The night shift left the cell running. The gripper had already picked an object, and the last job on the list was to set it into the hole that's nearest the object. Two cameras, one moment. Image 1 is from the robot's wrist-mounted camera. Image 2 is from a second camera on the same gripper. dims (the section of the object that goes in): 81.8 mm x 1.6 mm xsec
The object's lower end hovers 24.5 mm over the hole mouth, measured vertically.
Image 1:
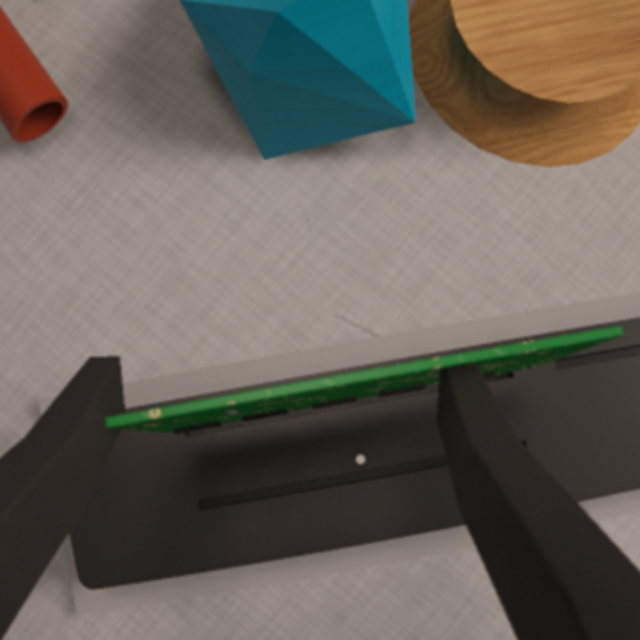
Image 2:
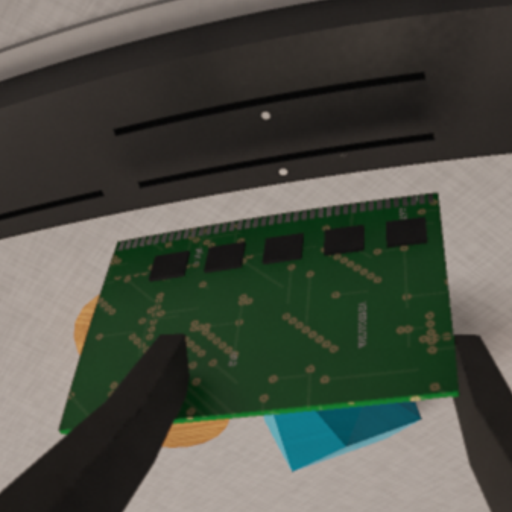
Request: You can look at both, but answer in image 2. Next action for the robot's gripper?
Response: It's lined up and straight, so slide it straight in.
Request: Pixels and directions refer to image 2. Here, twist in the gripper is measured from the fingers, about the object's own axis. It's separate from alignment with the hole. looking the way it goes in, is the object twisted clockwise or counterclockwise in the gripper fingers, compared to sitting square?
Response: counterclockwise
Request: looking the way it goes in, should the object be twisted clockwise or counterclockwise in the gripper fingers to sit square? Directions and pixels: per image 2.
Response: clockwise
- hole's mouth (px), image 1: (350, 401)
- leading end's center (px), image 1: (354, 396)
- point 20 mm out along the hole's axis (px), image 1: (352, 397)
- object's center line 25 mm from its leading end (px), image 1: (359, 388)
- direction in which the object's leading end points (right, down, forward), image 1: [-0.02, 0.04, 1.00]
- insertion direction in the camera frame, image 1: [-0.02, 0.04, 1.00]
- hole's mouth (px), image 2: (279, 159)
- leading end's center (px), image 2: (269, 216)
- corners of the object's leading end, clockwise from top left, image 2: (123, 239), (430, 192), (431, 197), (126, 243)
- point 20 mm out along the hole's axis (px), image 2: (272, 205)
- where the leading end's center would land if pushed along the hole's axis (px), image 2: (278, 158)
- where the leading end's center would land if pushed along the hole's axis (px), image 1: (351, 401)
